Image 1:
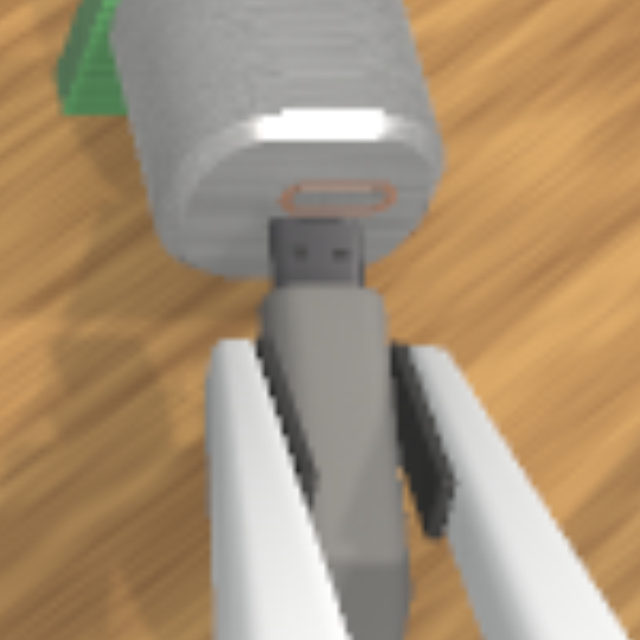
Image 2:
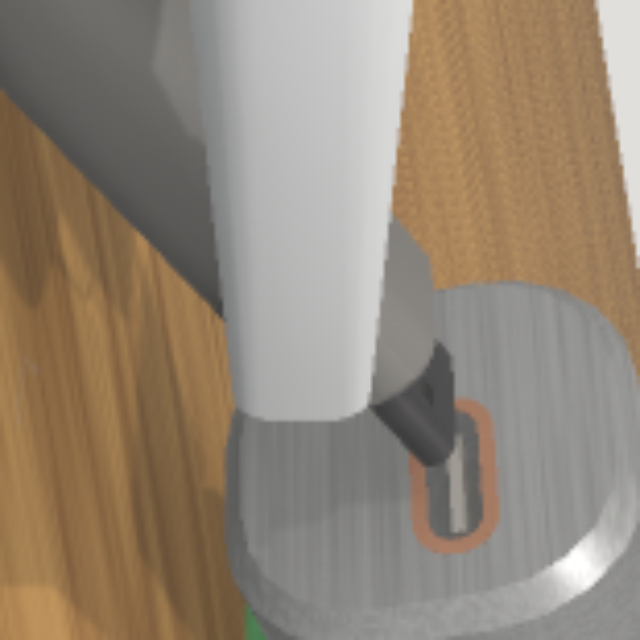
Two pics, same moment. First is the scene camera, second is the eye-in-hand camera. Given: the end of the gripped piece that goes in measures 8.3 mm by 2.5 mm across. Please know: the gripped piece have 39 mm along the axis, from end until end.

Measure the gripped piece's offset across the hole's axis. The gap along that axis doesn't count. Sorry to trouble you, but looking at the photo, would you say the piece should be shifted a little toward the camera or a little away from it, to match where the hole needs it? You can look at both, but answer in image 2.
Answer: toward
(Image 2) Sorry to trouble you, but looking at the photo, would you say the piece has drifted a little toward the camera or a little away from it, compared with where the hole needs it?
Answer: away
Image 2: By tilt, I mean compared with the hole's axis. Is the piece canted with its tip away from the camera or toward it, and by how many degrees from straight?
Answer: Tip toward the camera, 7°
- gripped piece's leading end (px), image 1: (313, 221)
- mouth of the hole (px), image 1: (338, 197)
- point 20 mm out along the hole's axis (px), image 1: (389, 388)
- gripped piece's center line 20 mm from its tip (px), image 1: (333, 444)
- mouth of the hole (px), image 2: (453, 474)
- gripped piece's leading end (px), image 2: (437, 409)
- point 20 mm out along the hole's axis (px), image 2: (365, 233)
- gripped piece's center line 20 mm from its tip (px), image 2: (233, 180)
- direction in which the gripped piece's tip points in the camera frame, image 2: [0.54, 0.49, 0.68]
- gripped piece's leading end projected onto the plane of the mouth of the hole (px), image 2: (446, 435)
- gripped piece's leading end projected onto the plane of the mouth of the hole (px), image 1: (307, 199)
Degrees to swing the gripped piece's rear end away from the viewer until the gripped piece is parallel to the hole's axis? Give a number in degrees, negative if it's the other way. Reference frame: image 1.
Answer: -15
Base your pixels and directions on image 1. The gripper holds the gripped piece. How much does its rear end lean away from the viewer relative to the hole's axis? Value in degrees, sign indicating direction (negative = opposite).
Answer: 15
